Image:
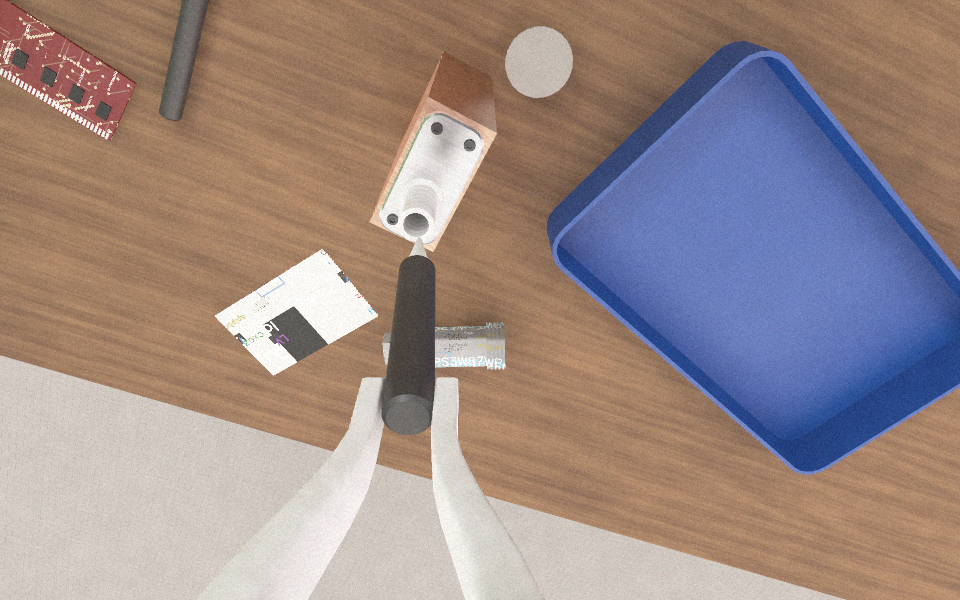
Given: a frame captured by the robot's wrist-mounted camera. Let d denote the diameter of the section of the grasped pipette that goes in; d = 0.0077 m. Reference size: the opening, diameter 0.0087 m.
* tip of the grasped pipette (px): (419, 239)
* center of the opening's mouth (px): (415, 225)
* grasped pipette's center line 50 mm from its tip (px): (414, 318)
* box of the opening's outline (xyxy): [403, 213, 428, 236]
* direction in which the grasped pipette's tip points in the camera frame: [-0.06, -0.50, 0.87]
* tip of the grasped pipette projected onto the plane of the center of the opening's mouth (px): (420, 232)
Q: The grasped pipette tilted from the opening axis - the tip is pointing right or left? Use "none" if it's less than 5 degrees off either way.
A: none
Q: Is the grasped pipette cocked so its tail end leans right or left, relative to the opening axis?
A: right
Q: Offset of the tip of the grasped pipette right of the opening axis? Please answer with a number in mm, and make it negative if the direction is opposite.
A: +2.1
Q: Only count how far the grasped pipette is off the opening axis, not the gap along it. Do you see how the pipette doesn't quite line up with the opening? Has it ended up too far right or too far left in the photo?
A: It's ended up too far right.
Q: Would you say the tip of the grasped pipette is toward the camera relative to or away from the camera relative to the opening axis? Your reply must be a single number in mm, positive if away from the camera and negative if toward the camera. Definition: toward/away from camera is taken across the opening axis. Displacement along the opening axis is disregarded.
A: +2.2
